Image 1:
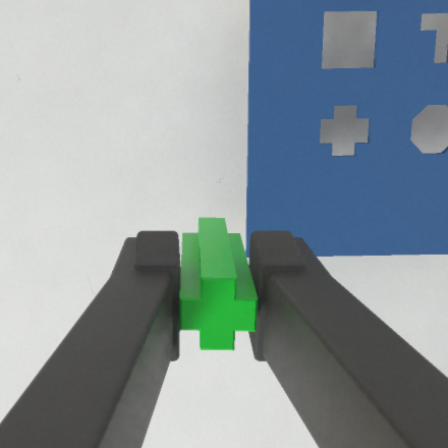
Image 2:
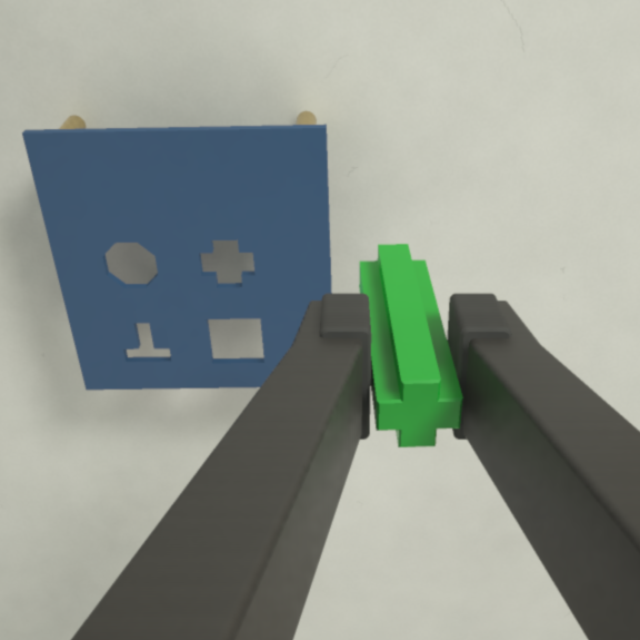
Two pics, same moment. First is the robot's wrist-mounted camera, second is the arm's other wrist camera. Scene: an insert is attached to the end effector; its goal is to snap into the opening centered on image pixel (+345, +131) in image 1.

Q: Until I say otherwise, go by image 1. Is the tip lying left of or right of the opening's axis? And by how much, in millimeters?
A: 38.3 mm left
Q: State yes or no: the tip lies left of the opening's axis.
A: yes
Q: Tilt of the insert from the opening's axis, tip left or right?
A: right
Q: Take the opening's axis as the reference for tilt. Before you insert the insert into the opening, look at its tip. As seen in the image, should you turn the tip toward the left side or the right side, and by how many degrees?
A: The left side, 2 degrees
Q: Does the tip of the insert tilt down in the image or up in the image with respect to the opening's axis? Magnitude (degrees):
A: 1° up
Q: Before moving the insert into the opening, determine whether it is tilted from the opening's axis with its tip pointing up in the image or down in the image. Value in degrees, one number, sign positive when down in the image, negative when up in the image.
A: -1
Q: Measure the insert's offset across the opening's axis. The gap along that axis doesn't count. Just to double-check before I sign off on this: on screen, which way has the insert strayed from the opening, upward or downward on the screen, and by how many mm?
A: Downward, 21.0 mm
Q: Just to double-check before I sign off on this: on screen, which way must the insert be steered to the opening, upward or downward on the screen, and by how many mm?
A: Upward, 21.0 mm
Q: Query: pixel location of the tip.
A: (210, 245)
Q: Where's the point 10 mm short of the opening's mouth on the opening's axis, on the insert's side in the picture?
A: (355, 134)
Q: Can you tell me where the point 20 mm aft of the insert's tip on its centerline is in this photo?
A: (213, 271)
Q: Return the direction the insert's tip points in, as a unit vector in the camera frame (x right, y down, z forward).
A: [0.04, -0.30, 0.95]
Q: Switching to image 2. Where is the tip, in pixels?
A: (391, 272)
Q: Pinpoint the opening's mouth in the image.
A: (227, 264)
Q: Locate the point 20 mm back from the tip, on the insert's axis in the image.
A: (402, 328)
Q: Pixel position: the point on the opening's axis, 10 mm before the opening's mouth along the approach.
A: (222, 284)
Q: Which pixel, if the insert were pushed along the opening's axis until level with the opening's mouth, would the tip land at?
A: (383, 185)
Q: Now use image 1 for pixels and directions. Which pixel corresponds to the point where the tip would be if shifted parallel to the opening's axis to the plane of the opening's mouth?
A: (200, 209)
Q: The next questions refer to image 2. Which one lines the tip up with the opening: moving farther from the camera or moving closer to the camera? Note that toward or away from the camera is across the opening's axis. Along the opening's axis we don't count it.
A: farther
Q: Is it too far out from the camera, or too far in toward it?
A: Too far in toward the camera, 25.2 mm.
